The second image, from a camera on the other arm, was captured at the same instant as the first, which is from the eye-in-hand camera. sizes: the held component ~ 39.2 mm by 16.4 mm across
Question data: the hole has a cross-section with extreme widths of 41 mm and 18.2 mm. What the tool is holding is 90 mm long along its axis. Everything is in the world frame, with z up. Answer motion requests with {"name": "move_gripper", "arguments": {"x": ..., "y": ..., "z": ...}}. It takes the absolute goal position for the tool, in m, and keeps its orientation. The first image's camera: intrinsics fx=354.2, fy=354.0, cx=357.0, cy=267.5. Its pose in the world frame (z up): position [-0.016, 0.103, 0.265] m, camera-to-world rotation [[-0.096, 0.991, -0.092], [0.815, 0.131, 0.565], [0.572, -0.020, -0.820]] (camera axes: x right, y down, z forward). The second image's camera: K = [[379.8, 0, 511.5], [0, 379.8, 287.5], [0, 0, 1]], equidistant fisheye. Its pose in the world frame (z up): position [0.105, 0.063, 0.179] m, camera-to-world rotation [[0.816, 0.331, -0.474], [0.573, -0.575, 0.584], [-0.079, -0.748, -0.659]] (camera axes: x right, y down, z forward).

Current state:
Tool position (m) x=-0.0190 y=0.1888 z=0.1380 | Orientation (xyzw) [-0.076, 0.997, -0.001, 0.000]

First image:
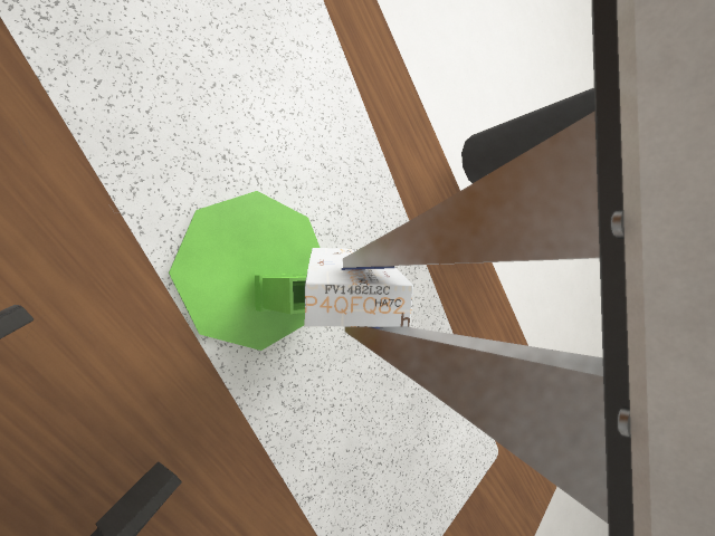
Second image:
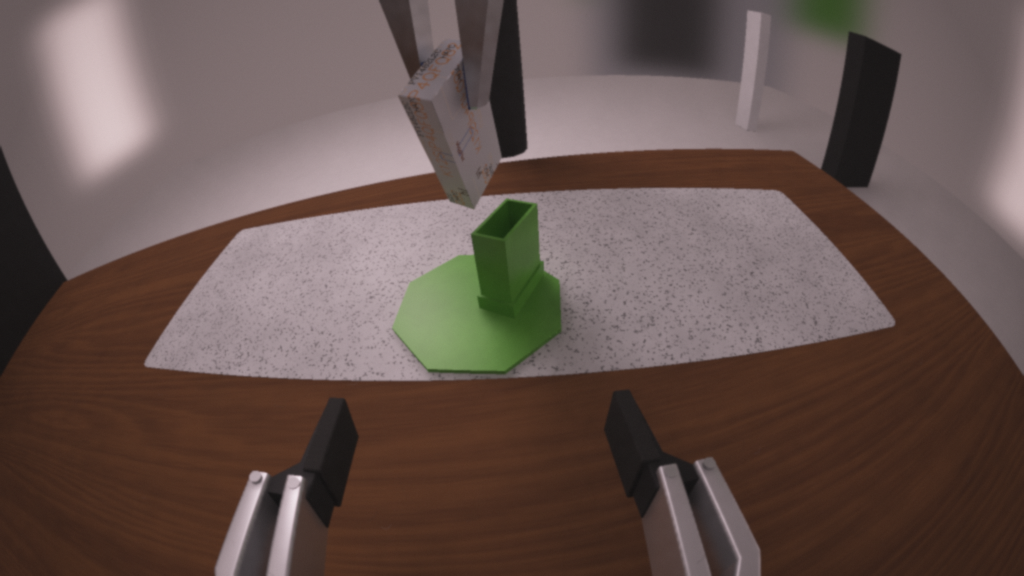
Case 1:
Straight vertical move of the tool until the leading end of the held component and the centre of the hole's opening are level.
{"name": "move_gripper", "arguments": {"x": -0.0190, "y": 0.1888, "z": 0.1168}}
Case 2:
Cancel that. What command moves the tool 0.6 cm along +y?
{"name": "move_gripper", "arguments": {"x": -0.0190, "y": 0.1948, "z": 0.1380}}
